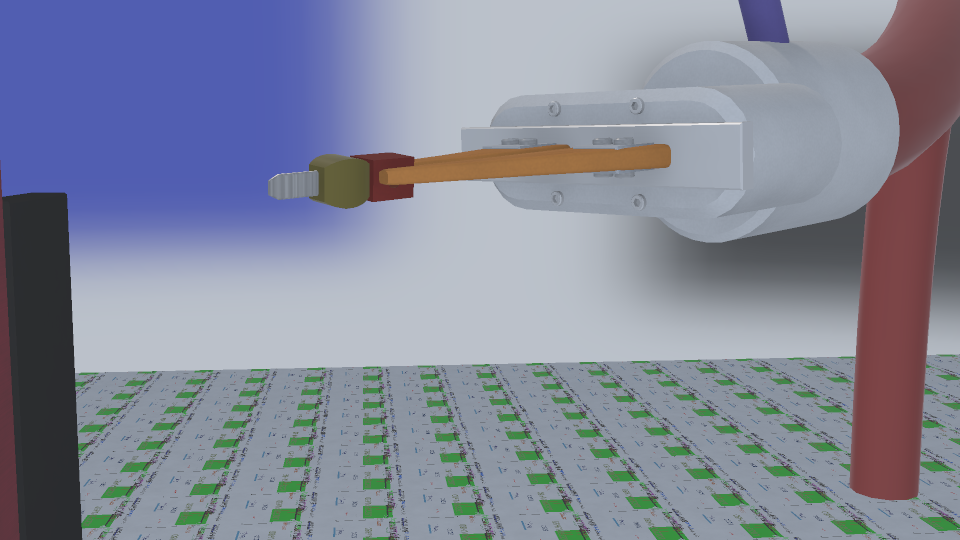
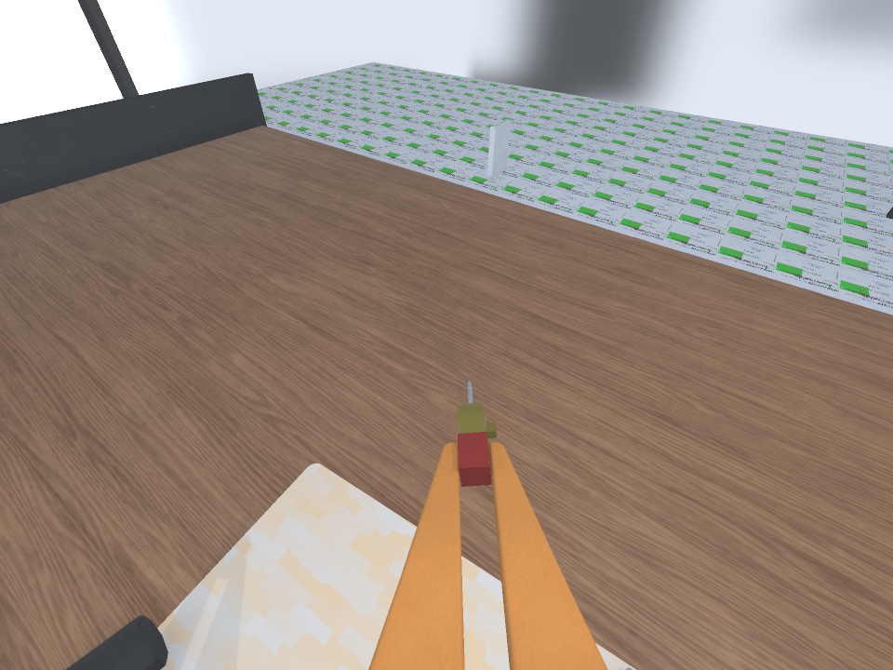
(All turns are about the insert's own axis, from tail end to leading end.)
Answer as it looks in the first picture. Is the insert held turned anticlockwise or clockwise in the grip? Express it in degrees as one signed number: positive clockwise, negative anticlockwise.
+7
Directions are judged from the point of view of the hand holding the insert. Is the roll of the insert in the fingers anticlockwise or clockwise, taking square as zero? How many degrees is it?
anticlockwise, 7°
